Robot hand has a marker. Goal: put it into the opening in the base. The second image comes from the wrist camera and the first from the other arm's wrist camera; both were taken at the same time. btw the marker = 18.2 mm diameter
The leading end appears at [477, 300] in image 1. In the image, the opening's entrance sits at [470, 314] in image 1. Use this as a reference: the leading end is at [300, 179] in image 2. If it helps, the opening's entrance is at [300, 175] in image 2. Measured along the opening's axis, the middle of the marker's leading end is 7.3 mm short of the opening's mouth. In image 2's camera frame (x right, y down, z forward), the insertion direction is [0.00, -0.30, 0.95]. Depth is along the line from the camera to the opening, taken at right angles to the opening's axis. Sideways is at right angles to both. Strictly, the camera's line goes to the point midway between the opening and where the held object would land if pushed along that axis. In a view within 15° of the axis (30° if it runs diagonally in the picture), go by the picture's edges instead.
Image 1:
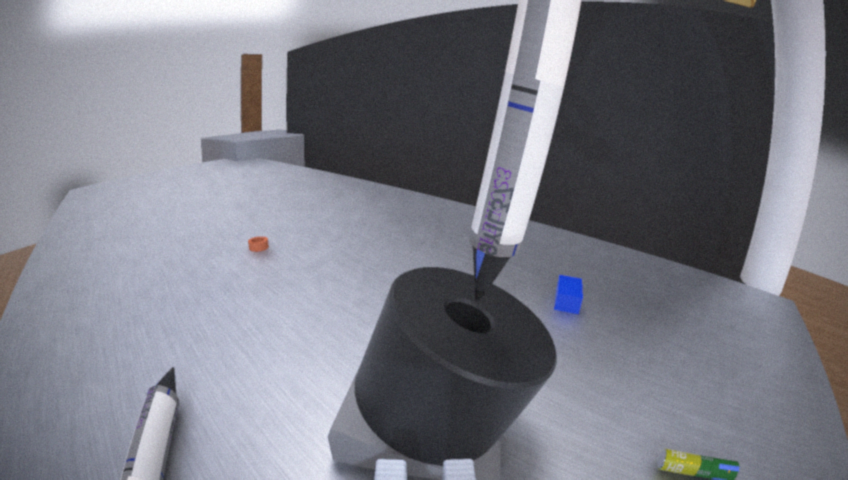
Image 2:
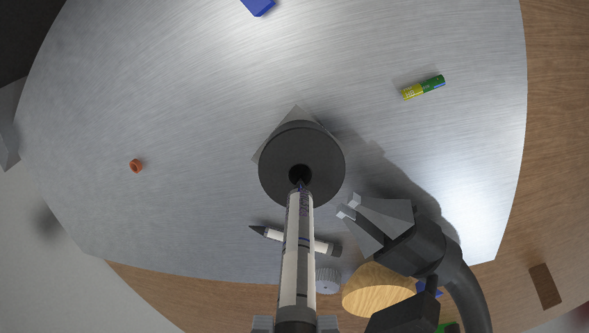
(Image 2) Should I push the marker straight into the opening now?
Not yet. Tilt the marker's rear end 3 degrees right and 12 degrees closer to the camera, pivoting on its leading end. Then push it straight in.

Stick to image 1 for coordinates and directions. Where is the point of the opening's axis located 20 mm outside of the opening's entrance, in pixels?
[492, 272]

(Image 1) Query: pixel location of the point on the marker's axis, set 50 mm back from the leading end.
[512, 175]

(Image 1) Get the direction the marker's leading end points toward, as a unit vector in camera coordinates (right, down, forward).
[-0.16, 0.87, 0.46]

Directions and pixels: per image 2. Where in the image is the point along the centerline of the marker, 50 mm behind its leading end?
[299, 222]

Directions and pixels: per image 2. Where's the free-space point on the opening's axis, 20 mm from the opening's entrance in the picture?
[300, 184]

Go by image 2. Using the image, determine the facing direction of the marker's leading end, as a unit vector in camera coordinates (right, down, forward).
[0.04, -0.50, 0.87]

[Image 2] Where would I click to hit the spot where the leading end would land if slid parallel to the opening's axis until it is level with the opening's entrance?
[300, 176]

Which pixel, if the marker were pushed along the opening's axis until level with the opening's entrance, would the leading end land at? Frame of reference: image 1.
[469, 314]
